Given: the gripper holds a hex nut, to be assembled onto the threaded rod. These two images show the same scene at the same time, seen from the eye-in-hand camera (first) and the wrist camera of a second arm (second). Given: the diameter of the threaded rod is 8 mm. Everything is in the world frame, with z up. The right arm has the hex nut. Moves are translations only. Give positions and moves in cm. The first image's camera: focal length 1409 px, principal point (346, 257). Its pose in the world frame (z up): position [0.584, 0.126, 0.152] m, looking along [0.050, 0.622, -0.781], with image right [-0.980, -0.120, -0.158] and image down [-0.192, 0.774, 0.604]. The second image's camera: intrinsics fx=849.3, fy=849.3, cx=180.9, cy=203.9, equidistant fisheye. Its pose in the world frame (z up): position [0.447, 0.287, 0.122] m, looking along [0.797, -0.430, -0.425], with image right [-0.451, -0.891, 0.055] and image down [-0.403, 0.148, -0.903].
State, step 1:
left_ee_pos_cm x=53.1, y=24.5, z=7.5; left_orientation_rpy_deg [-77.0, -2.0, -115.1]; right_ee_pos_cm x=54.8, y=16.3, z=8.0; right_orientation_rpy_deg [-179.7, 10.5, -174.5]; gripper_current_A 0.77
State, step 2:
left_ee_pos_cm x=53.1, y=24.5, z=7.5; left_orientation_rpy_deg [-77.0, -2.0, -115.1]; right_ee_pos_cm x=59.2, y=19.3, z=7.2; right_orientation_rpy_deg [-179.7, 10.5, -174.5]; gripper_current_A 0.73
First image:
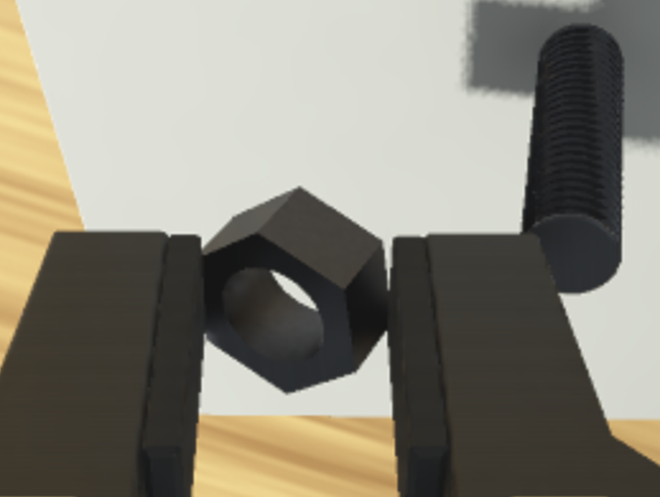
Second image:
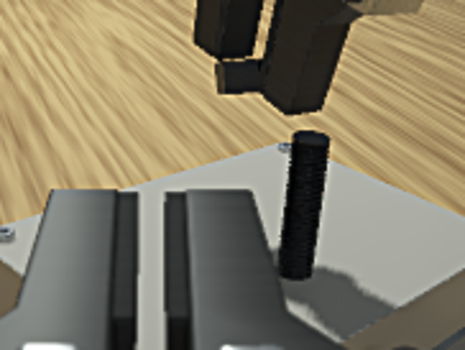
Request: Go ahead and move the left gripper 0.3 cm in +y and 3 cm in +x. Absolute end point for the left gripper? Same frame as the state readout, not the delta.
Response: x=56.1, y=24.8, z=7.5
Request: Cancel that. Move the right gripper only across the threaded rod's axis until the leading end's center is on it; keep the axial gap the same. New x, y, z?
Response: x=57.3, y=19.0, z=7.2
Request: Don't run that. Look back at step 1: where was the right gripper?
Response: x=54.8, y=16.3, z=8.0
